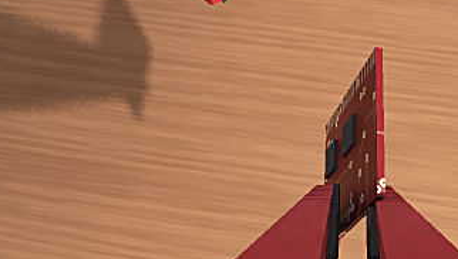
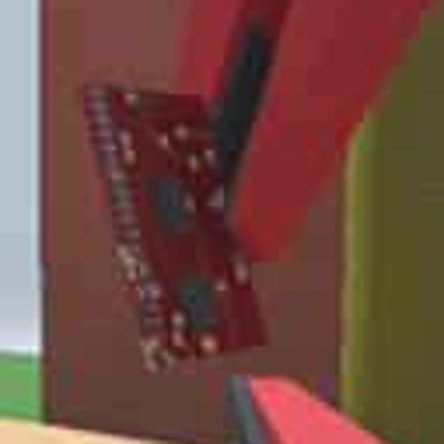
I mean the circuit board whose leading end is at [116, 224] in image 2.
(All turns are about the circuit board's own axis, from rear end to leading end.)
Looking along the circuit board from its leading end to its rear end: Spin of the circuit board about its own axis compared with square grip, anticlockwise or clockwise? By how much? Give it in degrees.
Anticlockwise, 18°
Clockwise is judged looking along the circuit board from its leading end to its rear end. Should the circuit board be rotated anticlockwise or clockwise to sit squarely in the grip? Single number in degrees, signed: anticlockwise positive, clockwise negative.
-18
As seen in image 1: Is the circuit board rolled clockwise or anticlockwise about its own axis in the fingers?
Clockwise
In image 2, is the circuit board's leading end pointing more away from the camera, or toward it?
Toward
